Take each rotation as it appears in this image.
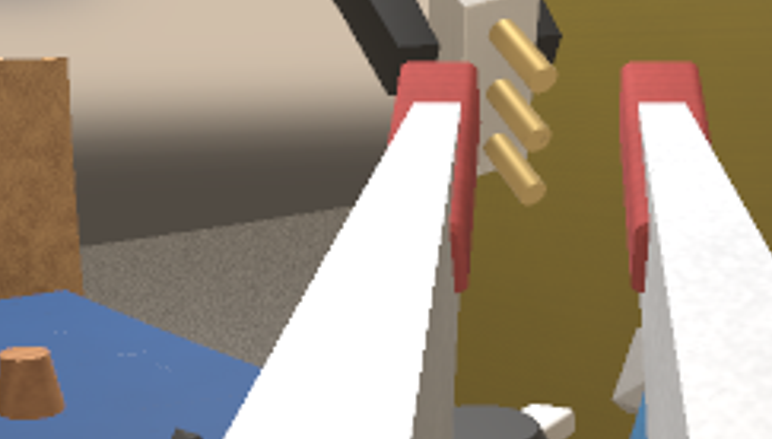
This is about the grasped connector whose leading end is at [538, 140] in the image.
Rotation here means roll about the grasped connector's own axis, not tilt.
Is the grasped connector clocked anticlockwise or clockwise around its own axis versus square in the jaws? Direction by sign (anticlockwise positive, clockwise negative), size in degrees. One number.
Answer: 9
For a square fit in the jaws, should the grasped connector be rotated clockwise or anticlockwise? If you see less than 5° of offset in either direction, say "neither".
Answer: clockwise
